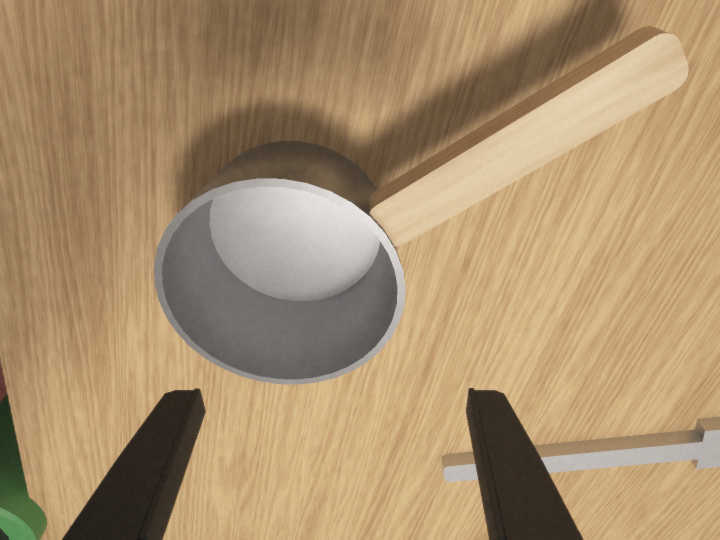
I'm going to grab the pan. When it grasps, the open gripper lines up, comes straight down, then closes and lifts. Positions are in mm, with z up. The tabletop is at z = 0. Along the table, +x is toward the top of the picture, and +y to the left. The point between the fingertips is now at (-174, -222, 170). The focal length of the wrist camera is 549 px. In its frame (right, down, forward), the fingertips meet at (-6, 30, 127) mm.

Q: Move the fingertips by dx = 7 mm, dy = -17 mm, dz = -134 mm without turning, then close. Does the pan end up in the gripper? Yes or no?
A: No

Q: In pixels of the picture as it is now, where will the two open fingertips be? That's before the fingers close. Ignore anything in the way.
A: (322, 156) and (464, 154)
